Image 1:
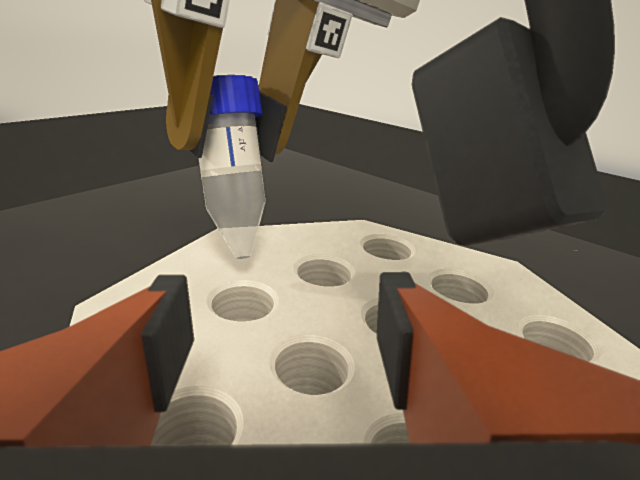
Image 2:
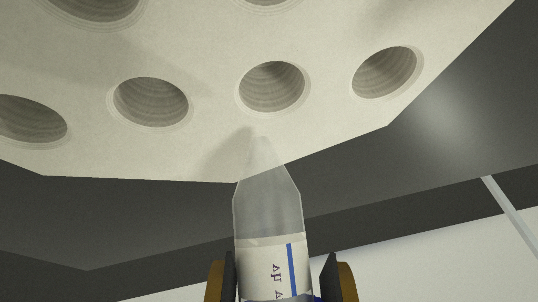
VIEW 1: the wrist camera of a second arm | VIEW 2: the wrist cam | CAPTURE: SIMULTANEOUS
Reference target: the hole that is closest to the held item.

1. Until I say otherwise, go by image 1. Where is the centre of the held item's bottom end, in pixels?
(243, 257)
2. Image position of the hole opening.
(243, 299)
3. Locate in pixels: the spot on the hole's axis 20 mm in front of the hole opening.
(243, 258)
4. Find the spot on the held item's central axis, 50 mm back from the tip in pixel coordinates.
(227, 142)
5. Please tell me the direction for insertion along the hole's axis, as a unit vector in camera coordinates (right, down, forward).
[-0.07, 0.90, 0.44]
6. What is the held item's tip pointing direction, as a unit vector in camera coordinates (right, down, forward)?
[0.12, 0.98, 0.13]
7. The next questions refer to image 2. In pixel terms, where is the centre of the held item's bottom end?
(260, 138)
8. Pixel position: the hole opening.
(272, 92)
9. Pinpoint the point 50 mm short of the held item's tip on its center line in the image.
(273, 274)
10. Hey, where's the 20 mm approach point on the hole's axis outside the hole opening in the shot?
(282, 132)
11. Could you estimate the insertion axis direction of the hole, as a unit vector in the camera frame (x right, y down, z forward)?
[-0.17, -0.80, 0.57]
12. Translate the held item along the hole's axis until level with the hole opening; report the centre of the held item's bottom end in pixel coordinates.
(256, 115)
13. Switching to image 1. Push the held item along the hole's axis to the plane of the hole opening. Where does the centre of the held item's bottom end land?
(243, 281)
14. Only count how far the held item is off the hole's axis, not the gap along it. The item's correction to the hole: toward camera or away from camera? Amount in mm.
Toward camera, 13.9 mm.
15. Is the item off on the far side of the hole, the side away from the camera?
Yes
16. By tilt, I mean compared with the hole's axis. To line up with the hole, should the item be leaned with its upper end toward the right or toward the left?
Its upper end should be leaned toward the right.
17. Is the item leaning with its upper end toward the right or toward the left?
Its upper end is leaning toward the left.
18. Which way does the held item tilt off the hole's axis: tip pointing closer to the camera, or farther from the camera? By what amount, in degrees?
Closer, 20°
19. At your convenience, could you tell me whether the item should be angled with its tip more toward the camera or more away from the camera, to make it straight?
Away
